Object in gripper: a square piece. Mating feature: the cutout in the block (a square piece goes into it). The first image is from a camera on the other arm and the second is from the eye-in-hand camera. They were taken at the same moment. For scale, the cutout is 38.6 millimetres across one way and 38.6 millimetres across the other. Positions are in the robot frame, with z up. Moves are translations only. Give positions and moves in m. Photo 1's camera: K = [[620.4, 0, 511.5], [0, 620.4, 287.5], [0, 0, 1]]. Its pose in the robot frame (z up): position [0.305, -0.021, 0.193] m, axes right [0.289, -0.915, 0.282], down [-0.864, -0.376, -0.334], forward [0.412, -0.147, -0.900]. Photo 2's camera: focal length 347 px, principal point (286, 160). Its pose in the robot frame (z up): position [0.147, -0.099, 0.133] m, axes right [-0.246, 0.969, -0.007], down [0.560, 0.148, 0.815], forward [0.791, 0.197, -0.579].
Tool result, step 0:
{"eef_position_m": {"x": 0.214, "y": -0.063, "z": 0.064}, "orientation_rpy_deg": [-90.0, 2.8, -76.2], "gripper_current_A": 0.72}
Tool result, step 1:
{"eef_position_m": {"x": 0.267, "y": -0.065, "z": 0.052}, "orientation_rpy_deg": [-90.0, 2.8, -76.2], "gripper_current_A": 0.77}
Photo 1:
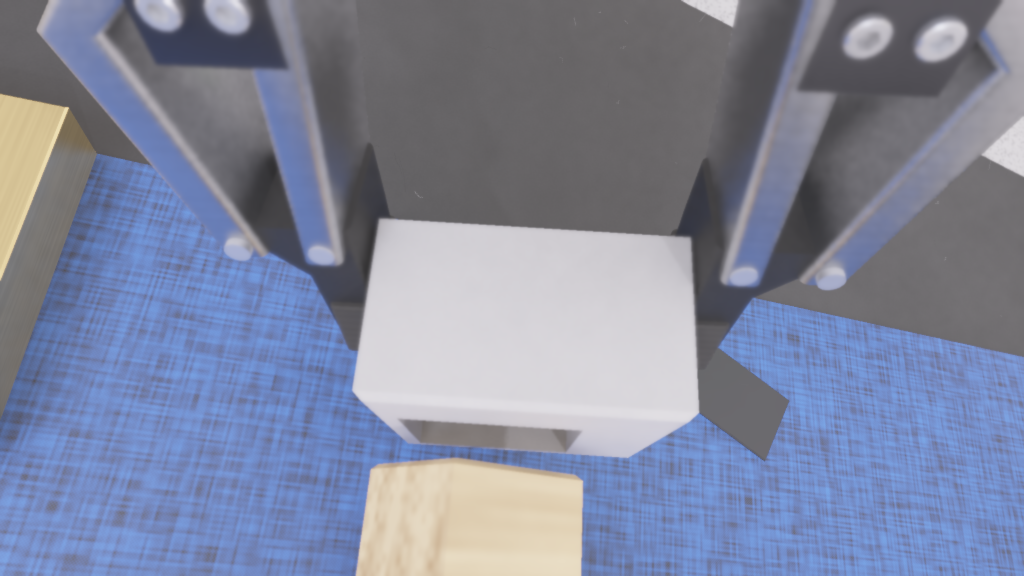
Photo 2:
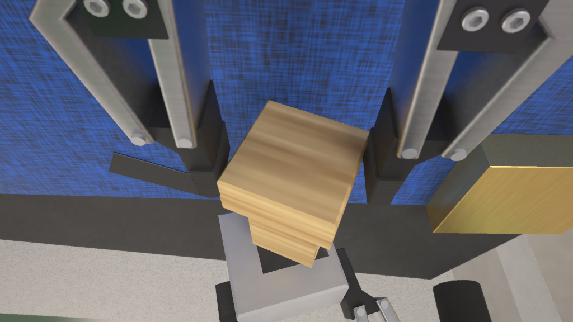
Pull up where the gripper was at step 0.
{"x": 0.214, "y": -0.063, "z": 0.064}
